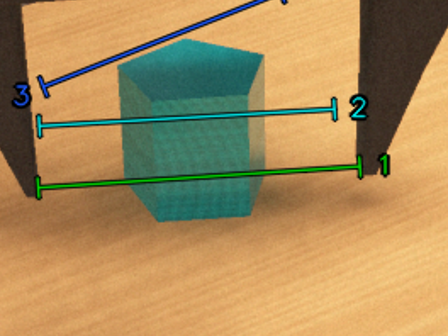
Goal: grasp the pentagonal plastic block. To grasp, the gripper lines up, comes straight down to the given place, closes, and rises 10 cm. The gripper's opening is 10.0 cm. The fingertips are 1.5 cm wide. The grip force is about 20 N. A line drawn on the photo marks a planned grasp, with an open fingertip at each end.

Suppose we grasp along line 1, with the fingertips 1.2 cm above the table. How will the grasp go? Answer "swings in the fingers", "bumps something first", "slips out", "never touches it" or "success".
success
